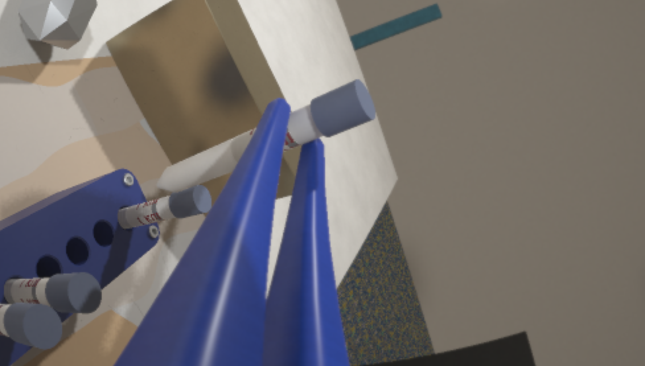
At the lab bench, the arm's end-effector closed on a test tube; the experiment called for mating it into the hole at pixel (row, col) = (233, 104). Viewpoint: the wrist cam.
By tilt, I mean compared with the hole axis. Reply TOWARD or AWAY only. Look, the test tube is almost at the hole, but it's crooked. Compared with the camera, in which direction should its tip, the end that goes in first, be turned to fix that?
TOWARD

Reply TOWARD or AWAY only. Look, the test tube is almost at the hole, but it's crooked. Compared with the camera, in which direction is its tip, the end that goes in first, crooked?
AWAY

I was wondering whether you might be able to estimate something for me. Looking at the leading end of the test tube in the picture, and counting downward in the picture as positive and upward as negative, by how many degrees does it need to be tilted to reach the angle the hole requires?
-3°

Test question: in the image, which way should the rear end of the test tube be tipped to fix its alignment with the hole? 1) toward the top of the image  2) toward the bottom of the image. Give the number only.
2

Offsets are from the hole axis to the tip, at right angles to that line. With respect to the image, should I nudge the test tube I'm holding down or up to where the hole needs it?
down

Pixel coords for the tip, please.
(159, 185)

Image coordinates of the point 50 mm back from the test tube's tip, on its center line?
(286, 132)

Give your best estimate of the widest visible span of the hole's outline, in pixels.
26 px

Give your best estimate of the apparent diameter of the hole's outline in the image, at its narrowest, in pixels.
20 px

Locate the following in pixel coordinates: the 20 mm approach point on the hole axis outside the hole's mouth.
(138, 226)

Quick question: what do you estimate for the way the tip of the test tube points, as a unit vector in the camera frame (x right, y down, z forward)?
[-0.84, 0.38, 0.38]

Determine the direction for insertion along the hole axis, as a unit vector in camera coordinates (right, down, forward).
[-0.90, 0.33, 0.29]

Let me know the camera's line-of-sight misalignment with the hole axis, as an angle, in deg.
37°

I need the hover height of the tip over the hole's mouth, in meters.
0.035 m

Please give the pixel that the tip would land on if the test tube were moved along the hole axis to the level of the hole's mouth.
(95, 204)

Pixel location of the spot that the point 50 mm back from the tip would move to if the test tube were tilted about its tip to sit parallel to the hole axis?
(299, 140)
